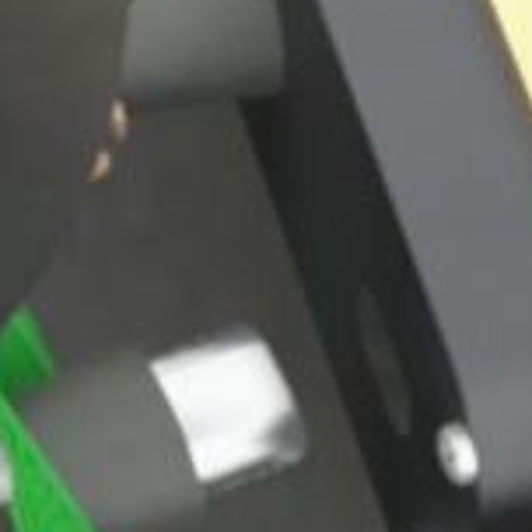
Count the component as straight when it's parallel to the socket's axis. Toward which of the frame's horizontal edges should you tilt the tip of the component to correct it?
Toward the bottom edge
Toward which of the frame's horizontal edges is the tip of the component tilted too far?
Toward the top edge
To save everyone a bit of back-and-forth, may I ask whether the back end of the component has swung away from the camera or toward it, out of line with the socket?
Toward
